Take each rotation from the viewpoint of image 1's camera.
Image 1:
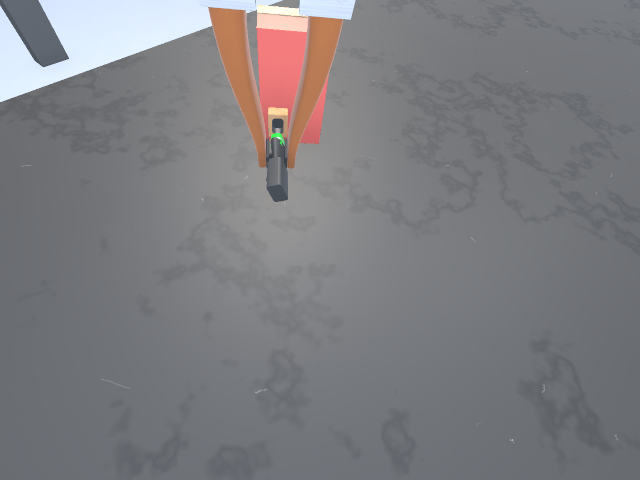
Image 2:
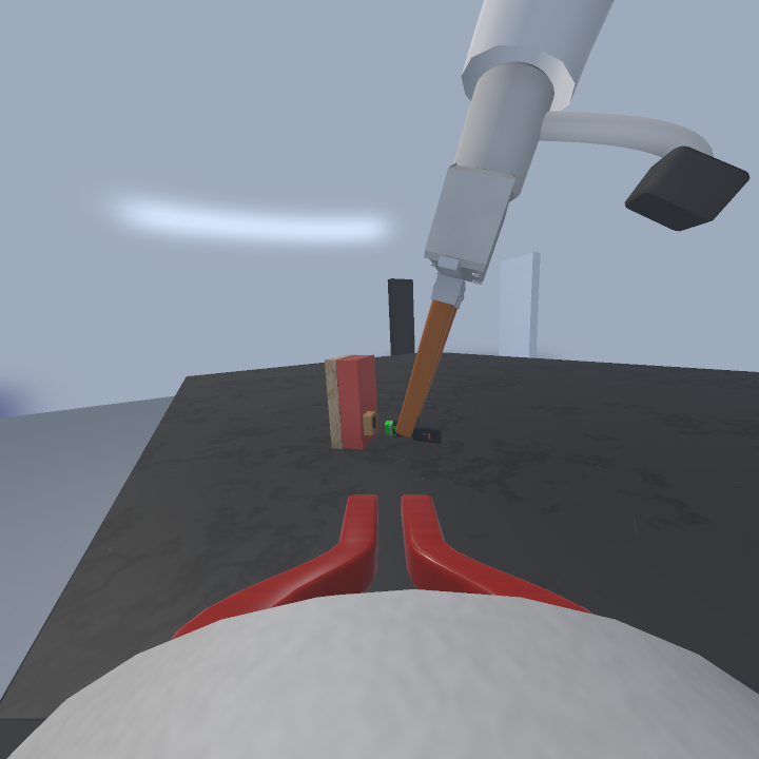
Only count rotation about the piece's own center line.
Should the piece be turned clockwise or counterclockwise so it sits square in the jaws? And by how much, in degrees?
19 deg clockwise

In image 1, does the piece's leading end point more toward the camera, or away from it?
away
